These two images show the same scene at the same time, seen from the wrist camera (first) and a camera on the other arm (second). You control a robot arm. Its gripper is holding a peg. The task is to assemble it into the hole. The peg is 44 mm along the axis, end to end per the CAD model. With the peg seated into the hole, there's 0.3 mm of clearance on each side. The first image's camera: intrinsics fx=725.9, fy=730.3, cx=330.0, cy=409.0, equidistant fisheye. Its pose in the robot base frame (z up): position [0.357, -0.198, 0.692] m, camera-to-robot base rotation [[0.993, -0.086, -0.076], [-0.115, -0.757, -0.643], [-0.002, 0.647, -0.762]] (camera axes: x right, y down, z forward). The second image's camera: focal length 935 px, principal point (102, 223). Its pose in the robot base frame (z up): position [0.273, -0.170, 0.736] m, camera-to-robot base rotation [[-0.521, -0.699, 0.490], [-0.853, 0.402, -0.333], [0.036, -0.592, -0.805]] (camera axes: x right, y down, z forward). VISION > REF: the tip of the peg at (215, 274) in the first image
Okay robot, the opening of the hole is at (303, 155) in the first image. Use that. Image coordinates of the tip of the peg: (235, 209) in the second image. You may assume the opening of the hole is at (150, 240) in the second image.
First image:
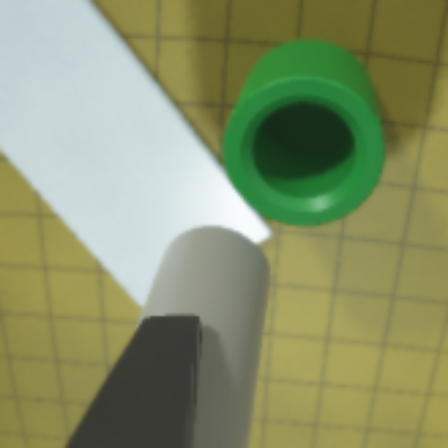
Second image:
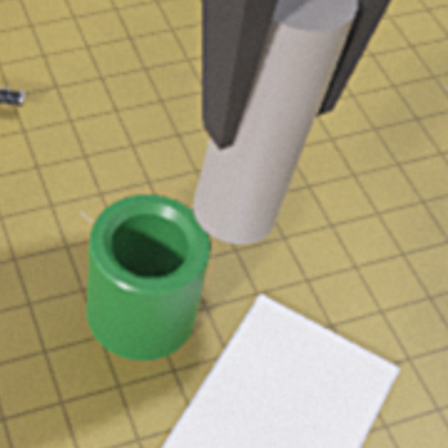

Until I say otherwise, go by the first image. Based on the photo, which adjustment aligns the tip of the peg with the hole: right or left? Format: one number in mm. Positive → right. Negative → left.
8.1
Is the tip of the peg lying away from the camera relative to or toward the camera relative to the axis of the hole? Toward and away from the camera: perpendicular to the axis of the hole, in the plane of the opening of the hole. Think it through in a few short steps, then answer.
The first image: tip at (215, 274), hole at (303, 155)
The second image: tip at (235, 209), hole at (150, 240)
Let g be the gap along the axis, d the offset away from the first image's camera, and s the offset to the right in the first image
s ≈ -8.1 mm
In the first image it looks 15.3 mm out along the axis: 0.35 g + 0.93 d + 0.11 s = 15.3
In the second image it looks 6.8 mm out along the axis: 0.58 g + 0.28 d + 0.76 s = 6.8
Solving: g = 17.0 mm, d = 11.0 mm
So: Away
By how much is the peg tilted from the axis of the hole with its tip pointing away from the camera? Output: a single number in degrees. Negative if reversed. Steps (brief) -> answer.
If it were straight, the peg would be seen about 31° from end-on
It's seen about 34° from end-on
Its tail end leans 34 - 31 = 3° away from the camera, so its tip points toward the camera
So: -3
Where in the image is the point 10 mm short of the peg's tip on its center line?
(202, 323)
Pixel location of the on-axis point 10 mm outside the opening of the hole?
(300, 183)
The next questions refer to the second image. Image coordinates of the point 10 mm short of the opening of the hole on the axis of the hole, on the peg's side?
(154, 207)
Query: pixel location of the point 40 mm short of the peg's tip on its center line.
(295, 19)
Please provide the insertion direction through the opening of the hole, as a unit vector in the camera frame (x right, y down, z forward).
[-0.04, 0.59, 0.81]
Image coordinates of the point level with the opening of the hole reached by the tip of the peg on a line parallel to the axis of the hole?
(220, 268)
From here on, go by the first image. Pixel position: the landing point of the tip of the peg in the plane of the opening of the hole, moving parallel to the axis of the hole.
(231, 214)
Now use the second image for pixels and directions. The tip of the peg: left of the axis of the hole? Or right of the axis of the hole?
Right
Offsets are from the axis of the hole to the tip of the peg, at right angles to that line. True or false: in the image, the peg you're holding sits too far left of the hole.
False
